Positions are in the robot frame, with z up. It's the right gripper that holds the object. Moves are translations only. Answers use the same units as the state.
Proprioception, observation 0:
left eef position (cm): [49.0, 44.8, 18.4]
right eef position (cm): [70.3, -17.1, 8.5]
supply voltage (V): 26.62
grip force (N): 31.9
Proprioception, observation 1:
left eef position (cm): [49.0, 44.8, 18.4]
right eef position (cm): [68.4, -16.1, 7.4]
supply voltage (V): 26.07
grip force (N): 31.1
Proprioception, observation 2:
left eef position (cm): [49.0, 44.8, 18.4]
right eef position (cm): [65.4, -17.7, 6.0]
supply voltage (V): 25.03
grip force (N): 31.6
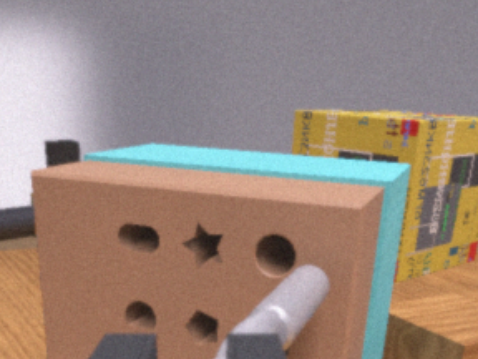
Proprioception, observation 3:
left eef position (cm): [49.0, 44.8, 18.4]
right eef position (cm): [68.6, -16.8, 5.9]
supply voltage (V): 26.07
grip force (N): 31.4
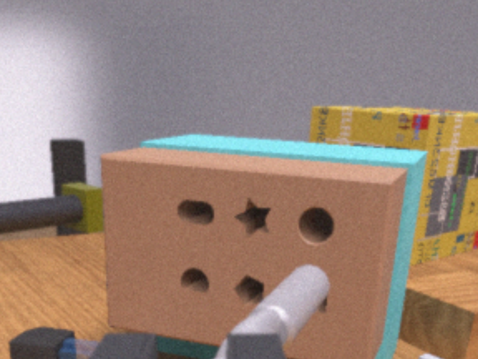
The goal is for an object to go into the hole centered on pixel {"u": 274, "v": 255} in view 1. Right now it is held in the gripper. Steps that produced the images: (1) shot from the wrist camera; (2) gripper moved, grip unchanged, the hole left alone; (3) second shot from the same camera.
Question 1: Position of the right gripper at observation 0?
[70.3, -17.1, 8.5]
